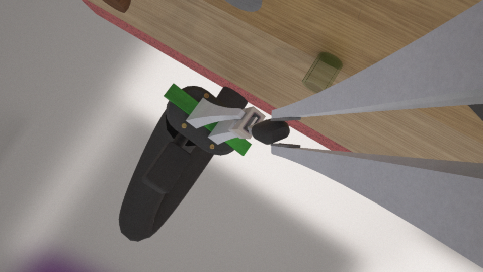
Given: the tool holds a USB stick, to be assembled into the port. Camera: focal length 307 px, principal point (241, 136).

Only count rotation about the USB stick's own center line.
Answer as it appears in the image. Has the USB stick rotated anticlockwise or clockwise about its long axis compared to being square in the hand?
Anticlockwise
